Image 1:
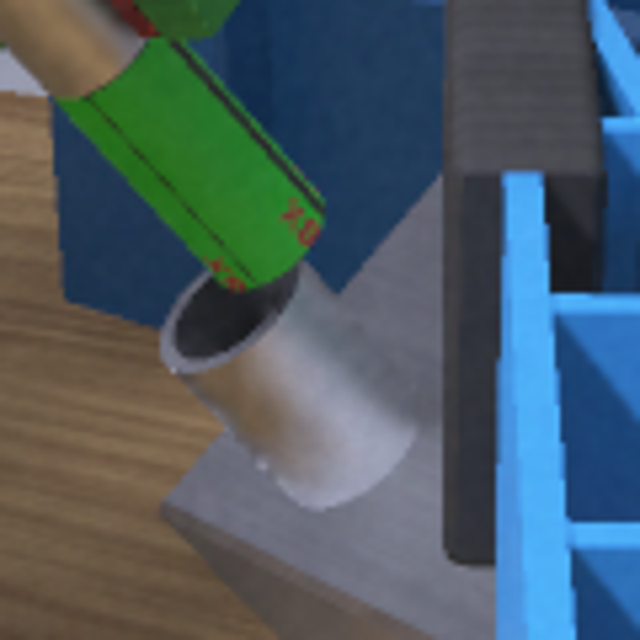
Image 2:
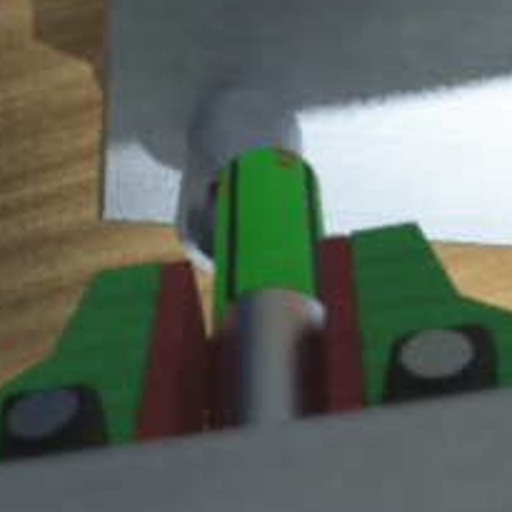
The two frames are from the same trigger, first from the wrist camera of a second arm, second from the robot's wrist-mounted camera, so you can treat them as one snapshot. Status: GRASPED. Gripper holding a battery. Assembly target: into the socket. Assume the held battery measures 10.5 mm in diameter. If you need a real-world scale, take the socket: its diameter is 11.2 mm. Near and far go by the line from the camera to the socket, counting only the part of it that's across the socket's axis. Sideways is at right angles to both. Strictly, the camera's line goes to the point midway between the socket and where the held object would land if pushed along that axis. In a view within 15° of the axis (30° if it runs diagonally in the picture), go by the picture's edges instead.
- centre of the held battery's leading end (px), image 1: (273, 241)
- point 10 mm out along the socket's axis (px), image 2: (237, 280)
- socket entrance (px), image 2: (240, 222)

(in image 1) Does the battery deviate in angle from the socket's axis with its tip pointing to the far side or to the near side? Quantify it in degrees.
1° to the far side
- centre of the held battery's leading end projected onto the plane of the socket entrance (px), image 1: (290, 261)
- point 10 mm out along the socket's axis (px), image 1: (155, 223)
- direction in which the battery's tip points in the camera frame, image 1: [0.56, 0.65, 0.51]
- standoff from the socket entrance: 0.002 m
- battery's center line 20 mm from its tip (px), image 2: (272, 316)
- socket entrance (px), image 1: (229, 305)
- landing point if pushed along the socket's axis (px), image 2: (268, 178)
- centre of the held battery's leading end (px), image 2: (268, 190)
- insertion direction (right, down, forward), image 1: [0.57, 0.67, 0.48]
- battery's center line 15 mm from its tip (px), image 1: (162, 118)
